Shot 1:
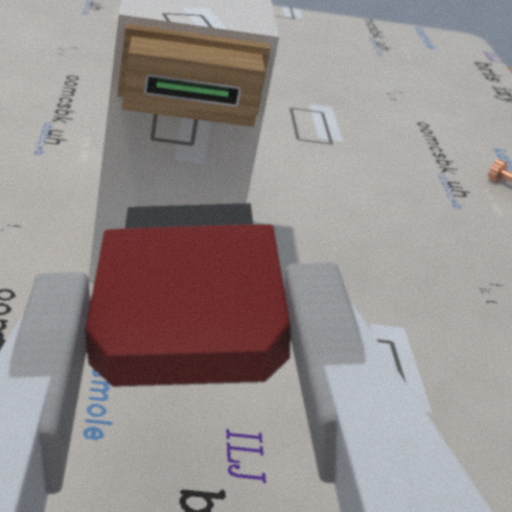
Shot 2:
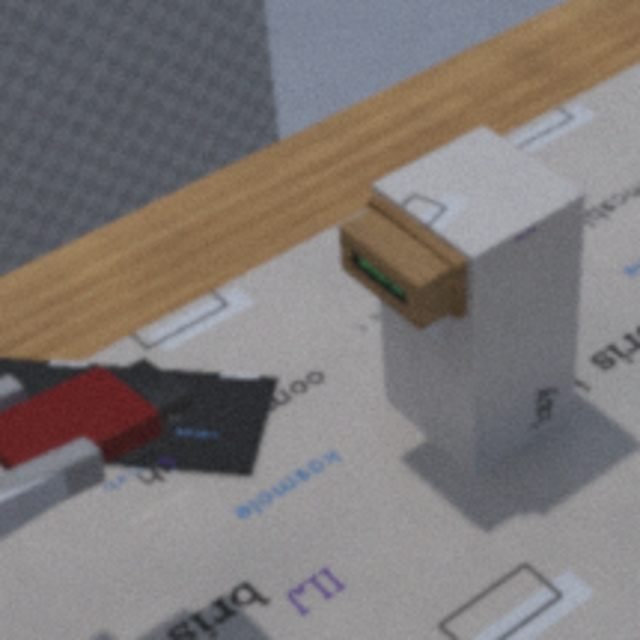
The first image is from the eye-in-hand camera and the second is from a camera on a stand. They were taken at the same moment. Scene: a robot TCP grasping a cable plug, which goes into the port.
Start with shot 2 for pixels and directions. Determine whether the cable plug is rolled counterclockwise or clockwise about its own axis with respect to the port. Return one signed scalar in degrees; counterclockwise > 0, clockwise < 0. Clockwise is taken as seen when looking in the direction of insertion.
10

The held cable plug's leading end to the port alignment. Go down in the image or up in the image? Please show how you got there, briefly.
Tip at (169, 380), port at (378, 278)
Gap along the axis ≈ 68.3 mm
Pushed straight in, it lands at (376, 266)
Its miss has a component of 11.1 px up in the image
Scale that way ≈ 3.59 px/mm
Offset = 11.1 / 3.59 = 3.1 mm
Answer: Down

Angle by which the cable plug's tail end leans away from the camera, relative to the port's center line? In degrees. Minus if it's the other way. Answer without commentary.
-3

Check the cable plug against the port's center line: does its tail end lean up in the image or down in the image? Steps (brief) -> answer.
Tip at (169, 380)
30 mm back along its center line: (66, 431)
If it were straight, that would be at (68, 436)
The difference has a component of 5.8 px up in the image
At about 4.03 px/mm, that's 5.8 / 4.03 = 1.4 mm
Its tail end leans asin(1.4 / 30) = 3° that way, so its tip points down in the image
Answer: Up

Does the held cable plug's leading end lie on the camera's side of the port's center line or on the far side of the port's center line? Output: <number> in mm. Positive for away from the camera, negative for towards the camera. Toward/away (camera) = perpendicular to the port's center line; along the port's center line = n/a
-2.3

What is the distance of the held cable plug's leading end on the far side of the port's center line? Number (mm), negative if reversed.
-2.3

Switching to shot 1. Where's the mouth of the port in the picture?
(192, 90)

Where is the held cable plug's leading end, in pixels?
(189, 214)

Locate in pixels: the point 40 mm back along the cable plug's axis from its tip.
(188, 337)

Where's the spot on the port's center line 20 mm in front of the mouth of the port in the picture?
(192, 123)

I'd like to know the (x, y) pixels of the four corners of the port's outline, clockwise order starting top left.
(148, 76), (239, 88), (236, 104), (146, 92)

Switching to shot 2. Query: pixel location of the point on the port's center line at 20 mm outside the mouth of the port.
(321, 309)

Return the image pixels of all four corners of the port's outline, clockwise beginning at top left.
(352, 251), (405, 292), (405, 305), (352, 263)

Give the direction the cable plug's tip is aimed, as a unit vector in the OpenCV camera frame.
[0.77, -0.40, 0.50]

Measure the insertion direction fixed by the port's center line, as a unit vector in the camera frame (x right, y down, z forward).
[0.77, -0.46, 0.46]

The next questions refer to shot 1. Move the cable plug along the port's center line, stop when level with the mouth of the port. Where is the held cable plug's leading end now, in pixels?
(192, 76)

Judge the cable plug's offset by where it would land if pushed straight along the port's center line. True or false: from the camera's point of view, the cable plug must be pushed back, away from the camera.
True
